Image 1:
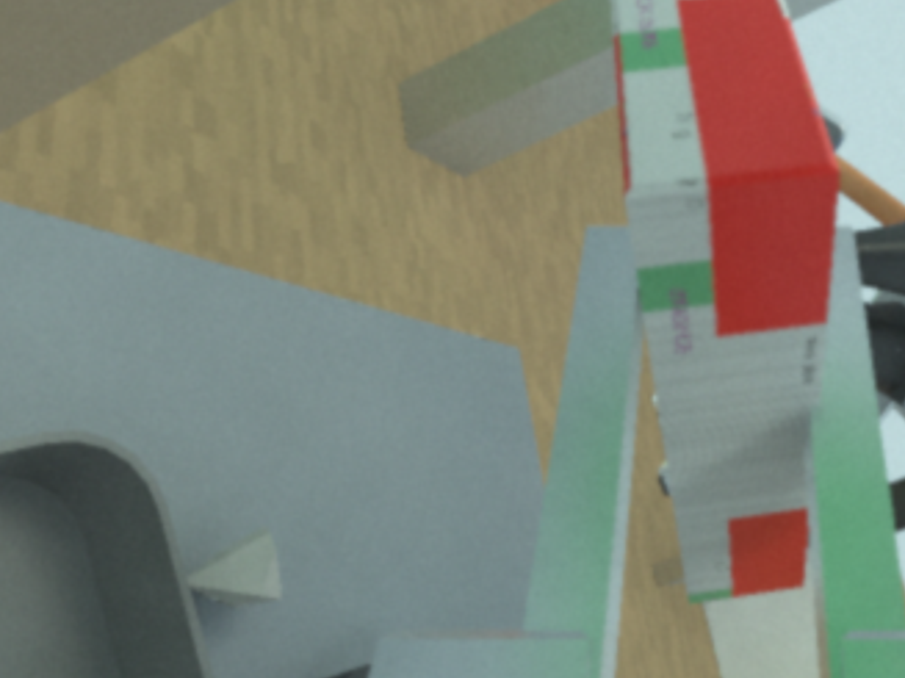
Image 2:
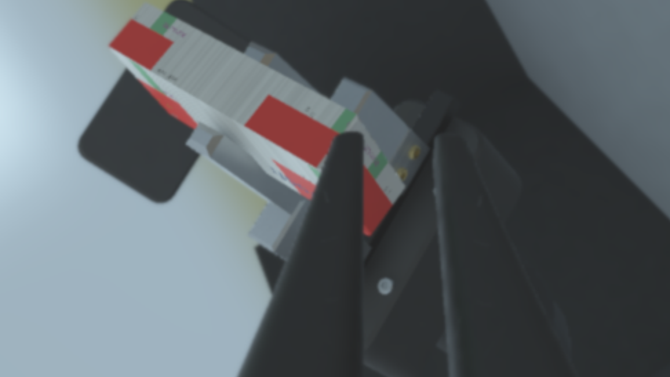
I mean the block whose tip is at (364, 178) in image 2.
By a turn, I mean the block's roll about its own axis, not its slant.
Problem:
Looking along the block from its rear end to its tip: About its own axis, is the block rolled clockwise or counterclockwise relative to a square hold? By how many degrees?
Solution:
Counterclockwise, 8°
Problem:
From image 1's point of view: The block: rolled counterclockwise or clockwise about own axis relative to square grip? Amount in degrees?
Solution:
Counterclockwise, 8°
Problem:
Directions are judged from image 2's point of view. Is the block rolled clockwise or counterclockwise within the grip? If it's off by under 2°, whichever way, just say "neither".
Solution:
Clockwise
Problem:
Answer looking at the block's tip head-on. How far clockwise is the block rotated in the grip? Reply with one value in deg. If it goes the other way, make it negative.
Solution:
8
